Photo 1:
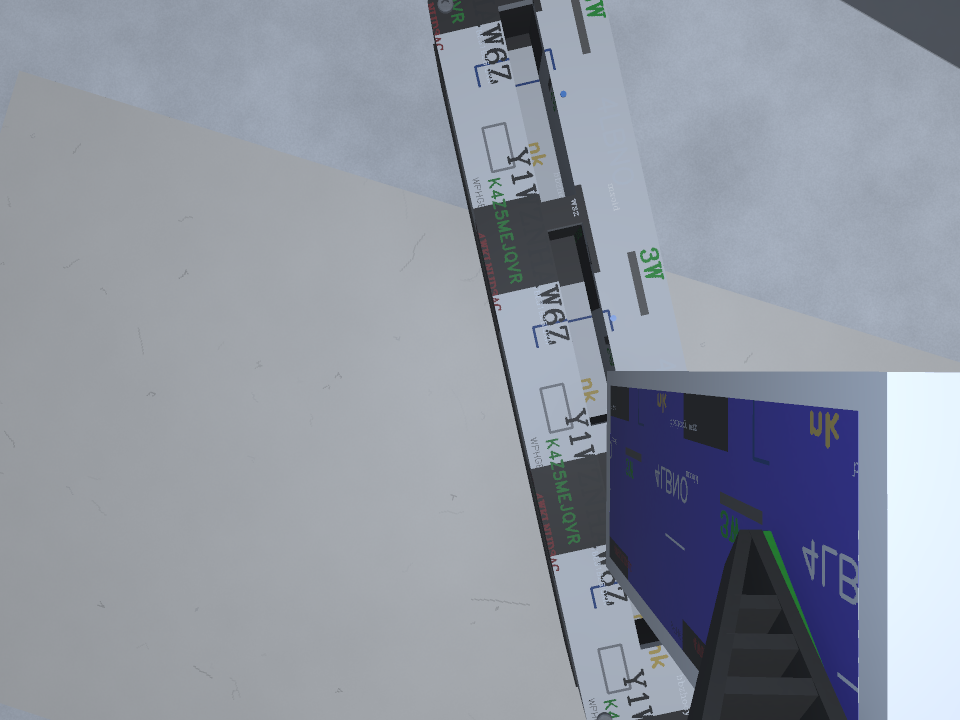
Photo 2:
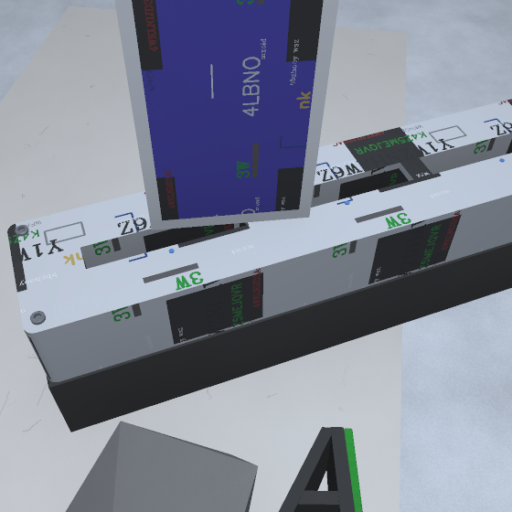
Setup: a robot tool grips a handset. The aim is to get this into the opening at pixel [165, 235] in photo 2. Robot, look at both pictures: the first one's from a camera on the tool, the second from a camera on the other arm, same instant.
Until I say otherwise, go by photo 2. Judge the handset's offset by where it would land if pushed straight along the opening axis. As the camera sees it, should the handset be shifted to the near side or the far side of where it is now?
the near side

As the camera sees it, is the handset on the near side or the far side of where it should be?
the far side

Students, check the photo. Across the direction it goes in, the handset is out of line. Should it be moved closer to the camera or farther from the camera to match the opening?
Closer

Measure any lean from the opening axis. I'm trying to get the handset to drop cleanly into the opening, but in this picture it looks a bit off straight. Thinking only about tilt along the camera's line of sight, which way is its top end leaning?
Toward the camera

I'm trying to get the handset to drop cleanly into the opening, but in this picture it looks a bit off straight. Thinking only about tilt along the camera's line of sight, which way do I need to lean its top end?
Away from the camera

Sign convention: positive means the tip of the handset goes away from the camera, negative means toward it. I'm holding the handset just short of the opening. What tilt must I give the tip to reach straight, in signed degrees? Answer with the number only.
-2

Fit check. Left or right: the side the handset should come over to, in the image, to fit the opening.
Left

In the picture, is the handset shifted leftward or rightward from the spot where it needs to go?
It's shifted rightward.

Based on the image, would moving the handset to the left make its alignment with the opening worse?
No

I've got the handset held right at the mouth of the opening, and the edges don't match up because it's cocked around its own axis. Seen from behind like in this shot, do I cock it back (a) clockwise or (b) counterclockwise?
b

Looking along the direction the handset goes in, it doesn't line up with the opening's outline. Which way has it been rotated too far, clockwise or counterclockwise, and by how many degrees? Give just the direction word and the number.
clockwise 13
